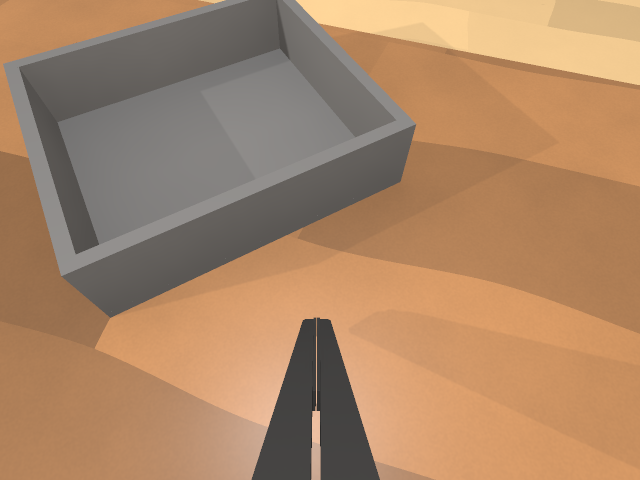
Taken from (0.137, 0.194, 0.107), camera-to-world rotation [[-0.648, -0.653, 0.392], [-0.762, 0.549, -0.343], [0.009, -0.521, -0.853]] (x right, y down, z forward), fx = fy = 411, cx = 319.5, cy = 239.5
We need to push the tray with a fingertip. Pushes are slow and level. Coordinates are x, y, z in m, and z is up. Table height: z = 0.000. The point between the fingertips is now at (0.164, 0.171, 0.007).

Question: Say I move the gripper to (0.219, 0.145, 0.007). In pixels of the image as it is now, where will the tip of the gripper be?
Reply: (267, 154)

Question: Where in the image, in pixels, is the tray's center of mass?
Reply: (211, 134)

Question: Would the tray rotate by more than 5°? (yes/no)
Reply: yes

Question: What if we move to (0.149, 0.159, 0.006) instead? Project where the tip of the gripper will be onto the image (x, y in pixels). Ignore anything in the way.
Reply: (389, 341)

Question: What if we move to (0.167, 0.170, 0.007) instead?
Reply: (310, 312)

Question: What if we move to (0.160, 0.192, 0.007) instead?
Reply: (255, 394)
